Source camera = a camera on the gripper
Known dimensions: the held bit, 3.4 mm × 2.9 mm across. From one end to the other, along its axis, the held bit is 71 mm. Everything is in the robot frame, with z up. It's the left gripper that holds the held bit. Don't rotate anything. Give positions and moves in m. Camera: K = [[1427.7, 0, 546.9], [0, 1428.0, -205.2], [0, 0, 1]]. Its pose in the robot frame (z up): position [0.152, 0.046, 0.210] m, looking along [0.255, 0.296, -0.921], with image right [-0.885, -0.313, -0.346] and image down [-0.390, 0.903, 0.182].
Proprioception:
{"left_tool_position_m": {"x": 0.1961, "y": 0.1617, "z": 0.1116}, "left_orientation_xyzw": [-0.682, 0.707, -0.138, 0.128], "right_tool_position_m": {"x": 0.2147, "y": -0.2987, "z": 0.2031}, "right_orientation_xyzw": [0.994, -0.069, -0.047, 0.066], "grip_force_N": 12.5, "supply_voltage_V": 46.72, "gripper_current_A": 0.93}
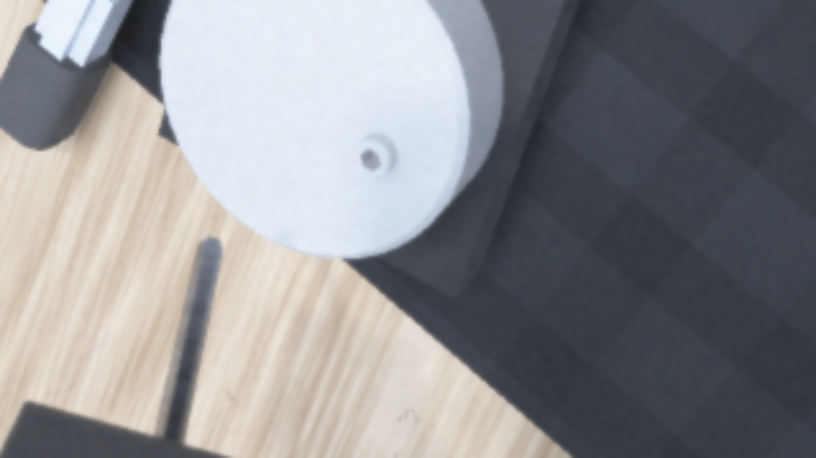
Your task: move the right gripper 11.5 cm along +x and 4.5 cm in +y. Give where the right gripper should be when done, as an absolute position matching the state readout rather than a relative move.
{"x": 0.3297, "y": -0.2537, "z": 0.2031}
